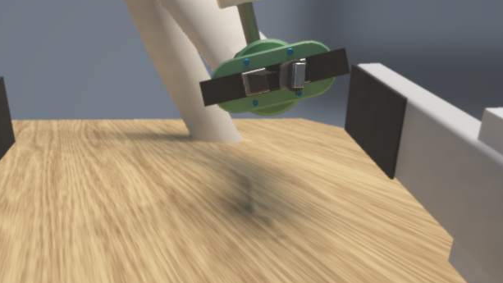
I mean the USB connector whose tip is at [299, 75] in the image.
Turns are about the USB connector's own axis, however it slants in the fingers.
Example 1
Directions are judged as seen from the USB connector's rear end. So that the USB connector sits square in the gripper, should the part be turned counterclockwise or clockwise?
clockwise
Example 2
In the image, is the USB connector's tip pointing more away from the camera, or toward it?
toward
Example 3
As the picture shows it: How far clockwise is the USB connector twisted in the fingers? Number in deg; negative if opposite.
16
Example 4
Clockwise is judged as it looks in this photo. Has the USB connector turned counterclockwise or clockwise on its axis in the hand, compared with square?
clockwise
